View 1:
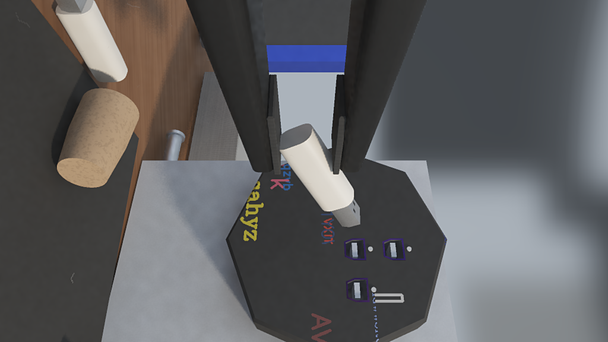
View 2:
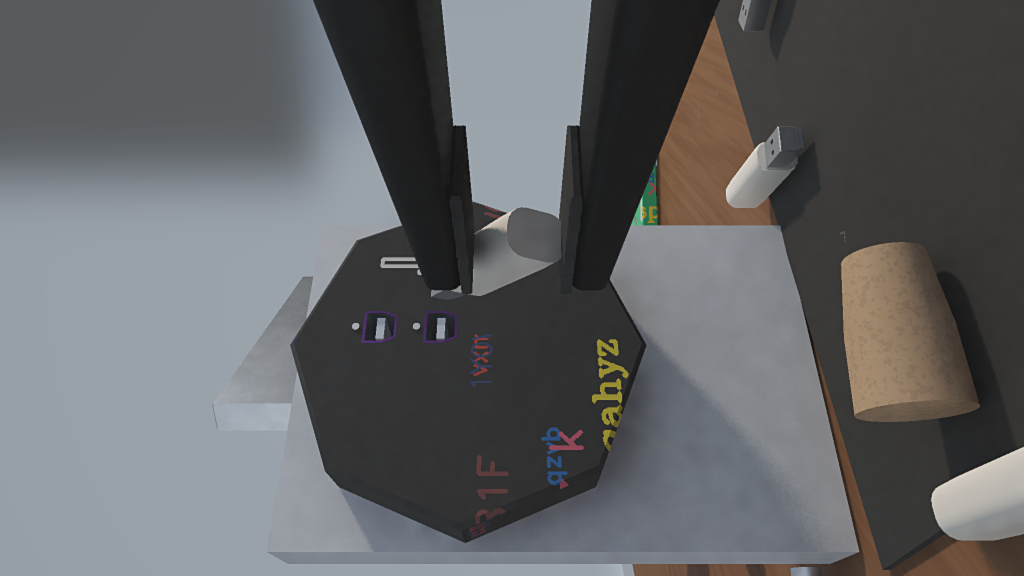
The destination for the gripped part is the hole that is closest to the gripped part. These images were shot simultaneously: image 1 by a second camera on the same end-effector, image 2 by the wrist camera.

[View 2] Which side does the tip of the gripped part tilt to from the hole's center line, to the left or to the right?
left
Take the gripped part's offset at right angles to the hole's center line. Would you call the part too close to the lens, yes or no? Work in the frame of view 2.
Yes
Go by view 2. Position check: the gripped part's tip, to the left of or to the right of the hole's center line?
right
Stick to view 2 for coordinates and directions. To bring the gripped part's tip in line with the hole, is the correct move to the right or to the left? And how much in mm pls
left, 3.4 mm
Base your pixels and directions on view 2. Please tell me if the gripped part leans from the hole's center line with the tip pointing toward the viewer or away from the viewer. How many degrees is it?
away, 23 degrees
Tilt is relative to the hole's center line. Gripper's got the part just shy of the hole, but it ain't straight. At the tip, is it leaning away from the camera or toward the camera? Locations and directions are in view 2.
Away
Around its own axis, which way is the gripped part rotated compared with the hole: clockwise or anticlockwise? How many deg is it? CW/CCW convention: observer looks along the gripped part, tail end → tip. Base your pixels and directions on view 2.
0 degrees
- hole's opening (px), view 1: [354, 249]
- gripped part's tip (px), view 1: [351, 218]
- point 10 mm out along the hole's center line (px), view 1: [357, 240]
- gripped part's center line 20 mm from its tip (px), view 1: [328, 185]
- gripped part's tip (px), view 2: [446, 283]
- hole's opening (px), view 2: [440, 326]
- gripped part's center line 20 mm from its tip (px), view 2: [481, 264]
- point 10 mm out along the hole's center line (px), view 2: [437, 309]
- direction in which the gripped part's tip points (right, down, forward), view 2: [-0.47, 0.21, 0.86]
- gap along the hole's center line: 27.4 mm
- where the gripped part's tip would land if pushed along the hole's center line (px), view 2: [454, 333]
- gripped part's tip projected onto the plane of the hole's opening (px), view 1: [345, 244]
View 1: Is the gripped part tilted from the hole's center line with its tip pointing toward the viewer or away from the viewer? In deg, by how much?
toward, 8 degrees
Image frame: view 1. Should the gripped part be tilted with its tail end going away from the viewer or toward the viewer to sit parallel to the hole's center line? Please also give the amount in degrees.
toward, 8 degrees
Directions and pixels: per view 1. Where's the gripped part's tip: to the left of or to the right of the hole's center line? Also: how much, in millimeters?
left, 4.4 mm
